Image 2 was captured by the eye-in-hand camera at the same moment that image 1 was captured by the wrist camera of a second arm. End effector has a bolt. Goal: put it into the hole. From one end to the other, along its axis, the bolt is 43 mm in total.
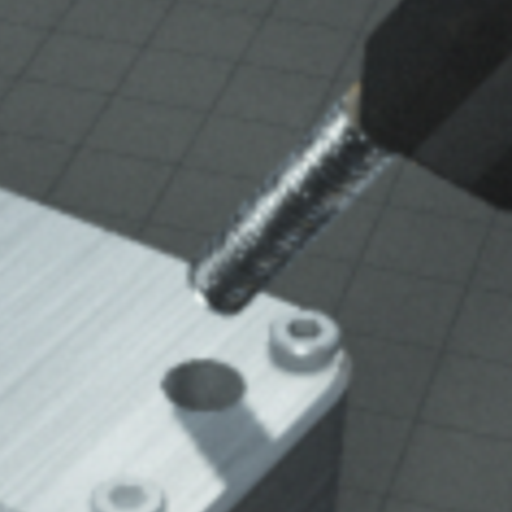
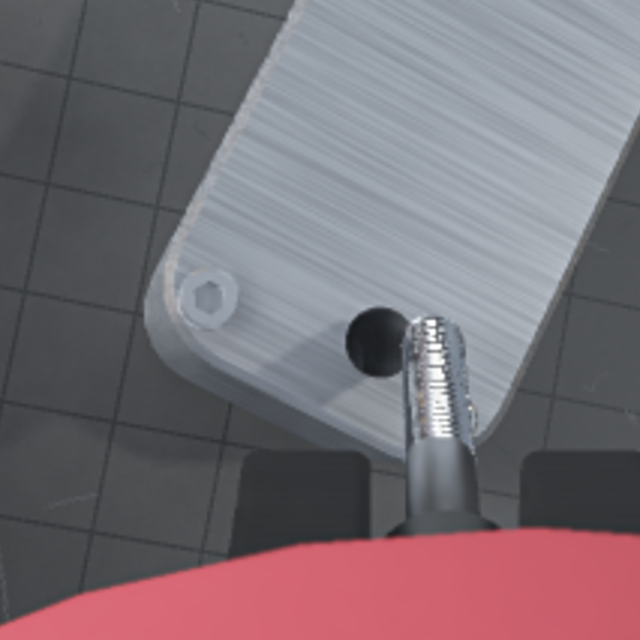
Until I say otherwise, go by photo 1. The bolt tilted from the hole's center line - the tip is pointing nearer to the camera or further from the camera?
Further
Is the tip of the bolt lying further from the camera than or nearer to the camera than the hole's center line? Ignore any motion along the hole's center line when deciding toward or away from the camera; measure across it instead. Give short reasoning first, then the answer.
Photo 1: tip at (215, 287), hole at (203, 385)
Photo 2: tip at (433, 341), hole at (380, 342)
Let g be the gap along the axis, d the offset away from photo 1's camera, and s the offset to the right in photo 1
s ≈ 0.6 mm
In photo 1 it looks 7.9 mm out along the axis: 0.79 g + 0.61 d = 7.9
In photo 2 it looks 4.8 mm out along the axis: 0.21 g + 0.95 d - 0.23 s = 4.8
Solving: g = 7.2 mm, d = 3.6 mm
=> Further
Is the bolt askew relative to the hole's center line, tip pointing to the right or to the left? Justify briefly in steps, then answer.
Tip at (215, 287)
10 mm back along its center line: (282, 217)
If it were straight, that would be at (220, 182)
The difference has a component of 63.4 px to the right
At about 12.71 px/mm, that's 63.4 / 12.71 = 5.0 mm
Its rear end leans asin(5.0 / 10) = 30° that way, so its tip points to the left
=> Left
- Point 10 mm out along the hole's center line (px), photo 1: (208, 285)
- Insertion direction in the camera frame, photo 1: [0.00, 0.71, 0.70]
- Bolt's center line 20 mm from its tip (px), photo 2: (439, 448)
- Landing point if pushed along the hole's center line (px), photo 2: (415, 345)
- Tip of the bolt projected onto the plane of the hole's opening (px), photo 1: (212, 359)
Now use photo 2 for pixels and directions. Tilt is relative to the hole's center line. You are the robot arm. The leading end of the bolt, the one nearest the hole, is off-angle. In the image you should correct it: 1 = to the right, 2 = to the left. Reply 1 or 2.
2
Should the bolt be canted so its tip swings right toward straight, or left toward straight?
Left
